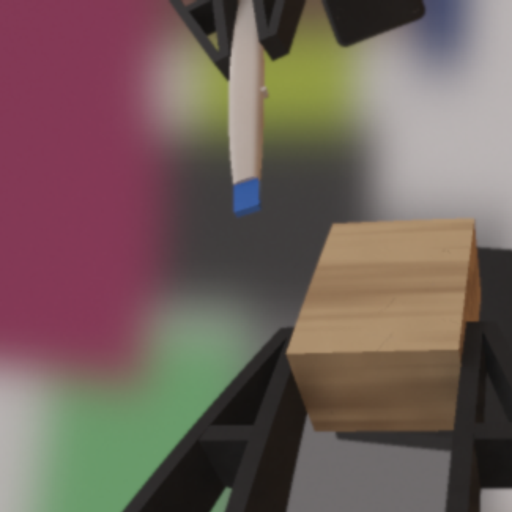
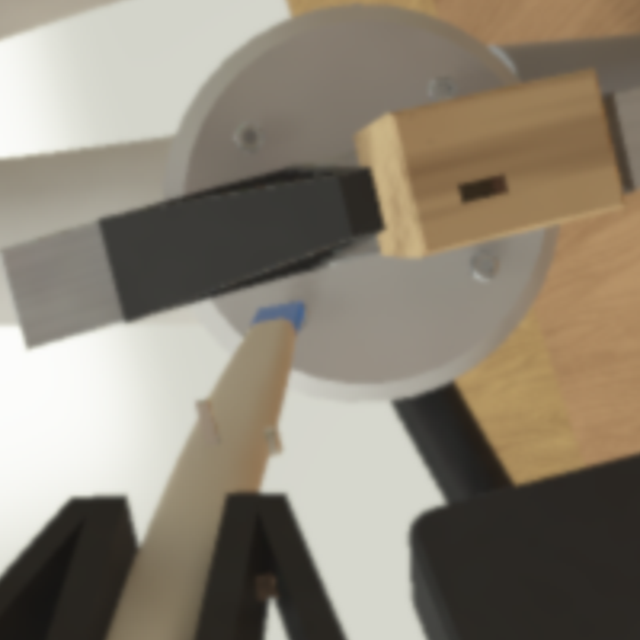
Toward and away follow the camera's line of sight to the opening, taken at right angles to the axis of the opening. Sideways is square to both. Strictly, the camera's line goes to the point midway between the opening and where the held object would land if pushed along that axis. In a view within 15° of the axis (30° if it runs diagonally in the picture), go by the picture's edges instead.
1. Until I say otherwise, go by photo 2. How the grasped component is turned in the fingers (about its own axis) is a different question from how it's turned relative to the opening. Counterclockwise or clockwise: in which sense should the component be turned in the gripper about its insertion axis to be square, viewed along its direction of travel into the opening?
Clockwise

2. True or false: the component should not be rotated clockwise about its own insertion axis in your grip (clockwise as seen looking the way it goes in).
False

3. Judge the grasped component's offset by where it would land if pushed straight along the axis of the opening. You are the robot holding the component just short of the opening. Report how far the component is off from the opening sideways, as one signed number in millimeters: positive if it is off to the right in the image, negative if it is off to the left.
-20 mm

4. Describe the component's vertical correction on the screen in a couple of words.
Move it up

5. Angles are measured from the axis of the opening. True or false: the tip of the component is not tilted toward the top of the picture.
False

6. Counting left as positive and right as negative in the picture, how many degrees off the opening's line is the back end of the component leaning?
12°

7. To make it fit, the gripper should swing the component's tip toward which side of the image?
Left
